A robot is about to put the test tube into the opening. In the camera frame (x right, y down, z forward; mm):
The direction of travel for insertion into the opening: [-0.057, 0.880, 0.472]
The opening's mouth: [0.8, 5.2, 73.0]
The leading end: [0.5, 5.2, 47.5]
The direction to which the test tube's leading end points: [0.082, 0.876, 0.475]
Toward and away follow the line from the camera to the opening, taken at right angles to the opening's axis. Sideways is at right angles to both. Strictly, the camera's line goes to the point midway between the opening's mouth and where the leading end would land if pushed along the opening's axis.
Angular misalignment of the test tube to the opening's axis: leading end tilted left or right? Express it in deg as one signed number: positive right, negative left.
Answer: 7.9
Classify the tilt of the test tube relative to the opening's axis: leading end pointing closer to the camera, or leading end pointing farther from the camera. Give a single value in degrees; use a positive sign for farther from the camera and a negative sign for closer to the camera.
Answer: 0.7
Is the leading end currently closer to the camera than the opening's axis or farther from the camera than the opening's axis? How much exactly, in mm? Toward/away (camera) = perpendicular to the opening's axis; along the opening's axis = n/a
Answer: closer, 22.5 mm
